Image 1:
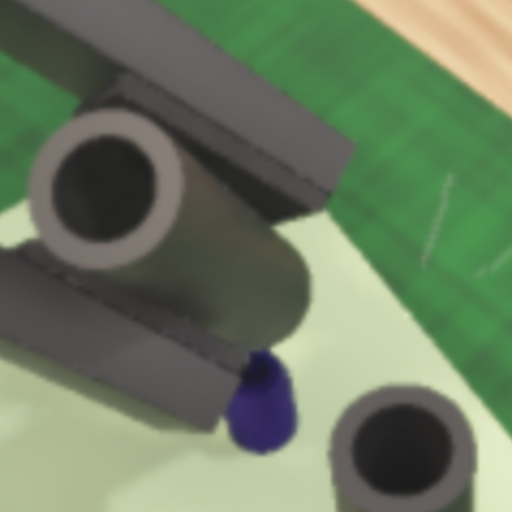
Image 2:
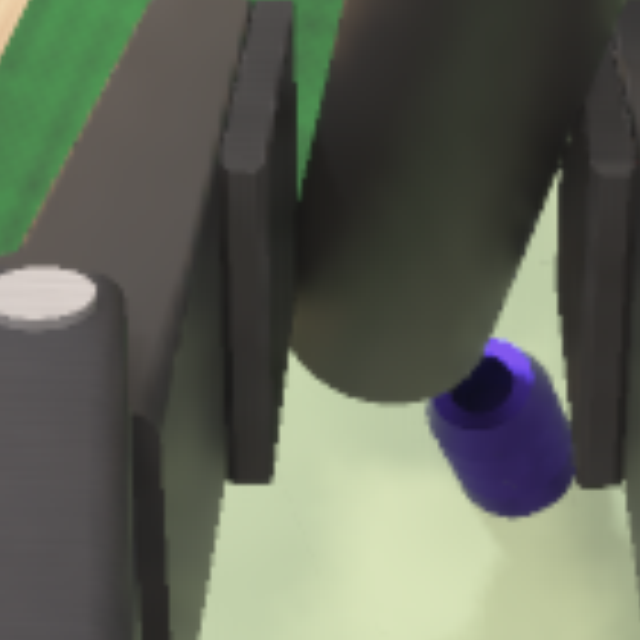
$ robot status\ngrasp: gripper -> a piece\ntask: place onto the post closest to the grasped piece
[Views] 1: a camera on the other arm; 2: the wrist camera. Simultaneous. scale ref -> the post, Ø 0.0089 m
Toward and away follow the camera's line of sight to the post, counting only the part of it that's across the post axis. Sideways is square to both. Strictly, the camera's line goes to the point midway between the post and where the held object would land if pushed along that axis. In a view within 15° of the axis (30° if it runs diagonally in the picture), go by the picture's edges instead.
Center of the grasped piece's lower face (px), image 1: [253, 291]
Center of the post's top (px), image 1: [251, 370]
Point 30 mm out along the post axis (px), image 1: [219, 230]
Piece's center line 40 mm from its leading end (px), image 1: [133, 208]
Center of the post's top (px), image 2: [480, 383]
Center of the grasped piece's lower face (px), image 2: [384, 309]
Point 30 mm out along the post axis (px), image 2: [374, 157]
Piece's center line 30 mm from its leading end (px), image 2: [468, 40]
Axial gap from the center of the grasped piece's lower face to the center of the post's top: 12.2 mm
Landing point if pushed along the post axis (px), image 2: [427, 391]
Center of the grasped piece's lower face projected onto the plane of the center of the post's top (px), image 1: [264, 344]
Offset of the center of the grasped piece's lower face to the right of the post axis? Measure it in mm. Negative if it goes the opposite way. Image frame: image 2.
-3.4
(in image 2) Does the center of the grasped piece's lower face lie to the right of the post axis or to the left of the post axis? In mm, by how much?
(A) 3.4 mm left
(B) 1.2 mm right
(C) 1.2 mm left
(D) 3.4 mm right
A
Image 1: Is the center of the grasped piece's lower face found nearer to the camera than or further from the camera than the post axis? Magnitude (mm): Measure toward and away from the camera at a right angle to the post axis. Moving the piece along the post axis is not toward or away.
Further, 3.0 mm
